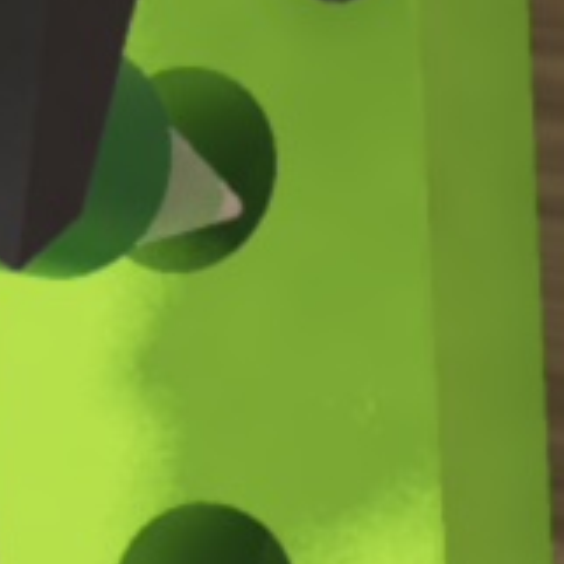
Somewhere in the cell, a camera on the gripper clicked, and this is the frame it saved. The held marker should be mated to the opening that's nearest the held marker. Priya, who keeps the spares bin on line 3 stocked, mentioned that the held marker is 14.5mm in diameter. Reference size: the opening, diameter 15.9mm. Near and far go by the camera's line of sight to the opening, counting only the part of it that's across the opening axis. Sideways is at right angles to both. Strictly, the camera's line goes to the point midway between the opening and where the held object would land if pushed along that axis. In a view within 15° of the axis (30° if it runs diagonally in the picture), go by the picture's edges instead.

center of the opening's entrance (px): (180, 170)
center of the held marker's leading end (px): (231, 207)
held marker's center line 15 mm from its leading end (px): (151, 185)
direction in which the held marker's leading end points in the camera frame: [0.47, -0.09, 0.88]
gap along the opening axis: 7.9 mm
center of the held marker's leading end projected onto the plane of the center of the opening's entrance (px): (268, 217)
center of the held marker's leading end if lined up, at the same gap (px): (140, 158)
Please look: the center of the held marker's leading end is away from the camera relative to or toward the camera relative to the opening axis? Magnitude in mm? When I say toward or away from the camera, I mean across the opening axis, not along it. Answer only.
8.2 mm toward
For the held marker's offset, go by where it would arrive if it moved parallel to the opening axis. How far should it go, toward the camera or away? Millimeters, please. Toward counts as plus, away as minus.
-8.2 mm
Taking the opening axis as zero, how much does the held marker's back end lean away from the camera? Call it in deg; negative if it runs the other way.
0
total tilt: 0°
